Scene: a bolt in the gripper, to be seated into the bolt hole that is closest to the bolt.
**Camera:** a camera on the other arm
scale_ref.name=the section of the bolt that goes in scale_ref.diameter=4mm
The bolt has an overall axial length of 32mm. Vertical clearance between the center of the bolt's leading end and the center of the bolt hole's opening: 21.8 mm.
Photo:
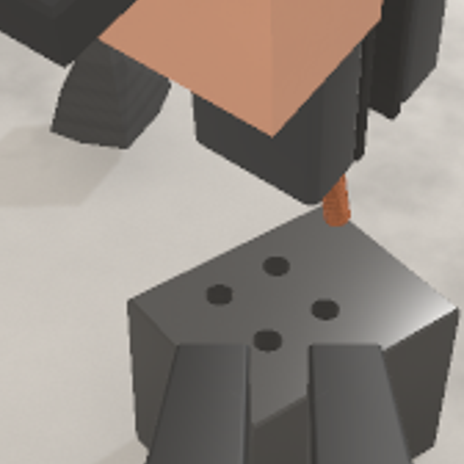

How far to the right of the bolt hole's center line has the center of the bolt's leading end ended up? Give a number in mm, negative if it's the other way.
0.6
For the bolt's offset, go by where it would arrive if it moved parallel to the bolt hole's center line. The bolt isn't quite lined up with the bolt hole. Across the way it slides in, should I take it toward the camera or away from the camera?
away
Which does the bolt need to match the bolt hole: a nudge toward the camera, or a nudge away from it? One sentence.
It needs a nudge away from the camera.
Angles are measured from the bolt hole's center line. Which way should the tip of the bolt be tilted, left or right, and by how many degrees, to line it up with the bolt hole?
Left, 8.3 degrees
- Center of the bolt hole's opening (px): (325, 309)
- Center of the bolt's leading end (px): (337, 217)
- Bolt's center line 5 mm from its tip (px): (334, 194)
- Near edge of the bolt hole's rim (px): (324, 319)
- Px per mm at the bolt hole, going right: 6.3
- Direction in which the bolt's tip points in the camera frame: [0.13, 0.58, 0.80]
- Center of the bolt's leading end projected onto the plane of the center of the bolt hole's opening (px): (328, 322)
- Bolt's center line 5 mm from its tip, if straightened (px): (339, 190)
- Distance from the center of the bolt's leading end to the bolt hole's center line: 2.9 mm
